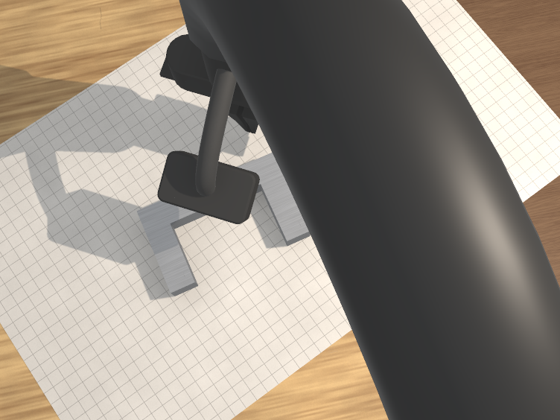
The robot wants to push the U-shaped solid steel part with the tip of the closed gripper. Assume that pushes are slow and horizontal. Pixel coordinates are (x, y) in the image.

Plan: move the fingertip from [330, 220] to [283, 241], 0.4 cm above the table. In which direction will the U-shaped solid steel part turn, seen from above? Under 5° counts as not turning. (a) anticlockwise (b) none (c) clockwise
c
